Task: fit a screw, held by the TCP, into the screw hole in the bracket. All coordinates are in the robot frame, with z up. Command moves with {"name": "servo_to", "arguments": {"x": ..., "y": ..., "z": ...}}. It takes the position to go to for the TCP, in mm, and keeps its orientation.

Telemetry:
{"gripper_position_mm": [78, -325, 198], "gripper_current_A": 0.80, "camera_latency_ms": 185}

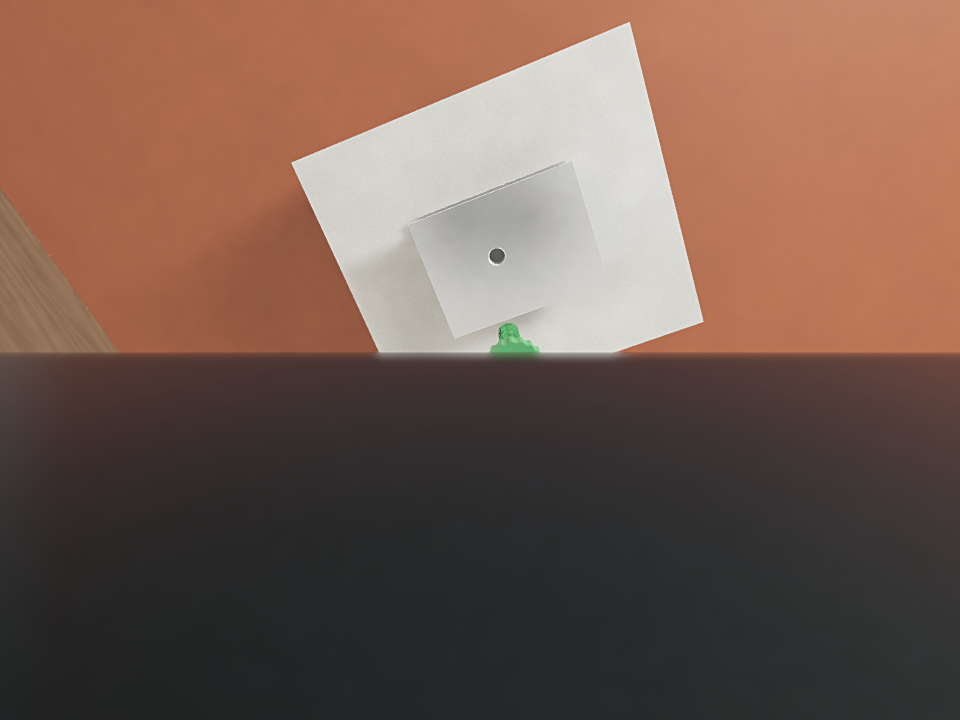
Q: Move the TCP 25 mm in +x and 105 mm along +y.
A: {"name": "servo_to", "arguments": {"x": 103, "y": -220, "z": 198}}
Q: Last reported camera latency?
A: 185 ms
